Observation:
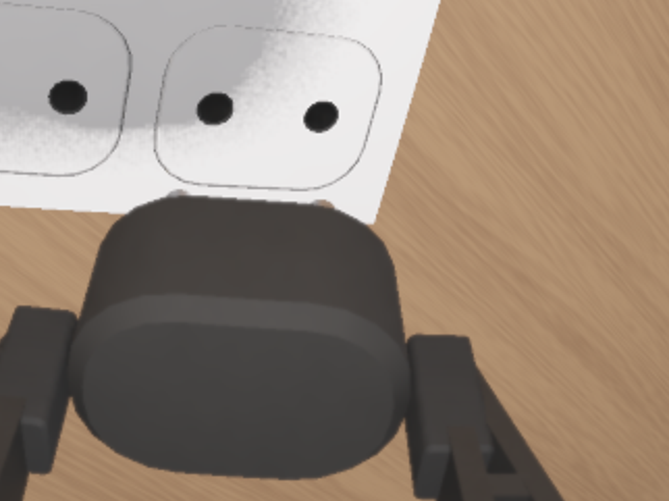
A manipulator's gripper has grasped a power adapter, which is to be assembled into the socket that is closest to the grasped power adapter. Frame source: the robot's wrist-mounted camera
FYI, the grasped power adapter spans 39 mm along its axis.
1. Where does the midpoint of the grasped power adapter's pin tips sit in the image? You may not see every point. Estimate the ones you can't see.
(250, 206)

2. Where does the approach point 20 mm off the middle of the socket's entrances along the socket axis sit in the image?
(298, 176)

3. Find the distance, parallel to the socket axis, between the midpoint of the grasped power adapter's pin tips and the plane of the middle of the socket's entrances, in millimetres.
35.4 mm

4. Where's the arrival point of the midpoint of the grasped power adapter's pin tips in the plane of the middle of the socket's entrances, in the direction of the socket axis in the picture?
(205, 85)

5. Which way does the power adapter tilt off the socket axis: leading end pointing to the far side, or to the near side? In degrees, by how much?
7.5° to the far side

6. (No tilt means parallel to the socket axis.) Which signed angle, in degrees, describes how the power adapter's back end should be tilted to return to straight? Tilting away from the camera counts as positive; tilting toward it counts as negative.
+7.5°

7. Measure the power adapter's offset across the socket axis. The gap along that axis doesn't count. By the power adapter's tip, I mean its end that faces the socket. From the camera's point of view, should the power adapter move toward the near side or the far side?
Toward the far side.

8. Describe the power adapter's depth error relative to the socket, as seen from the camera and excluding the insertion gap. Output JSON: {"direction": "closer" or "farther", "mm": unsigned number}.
{"direction": "closer", "mm": 9.8}

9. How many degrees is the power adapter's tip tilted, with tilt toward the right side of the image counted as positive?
12.4°

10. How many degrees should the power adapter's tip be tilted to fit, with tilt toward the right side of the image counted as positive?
-12.4°

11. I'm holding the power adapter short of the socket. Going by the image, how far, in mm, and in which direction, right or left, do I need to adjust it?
8.0 mm, right

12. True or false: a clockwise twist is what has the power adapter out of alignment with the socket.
False

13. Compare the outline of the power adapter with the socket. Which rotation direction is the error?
Counterclockwise
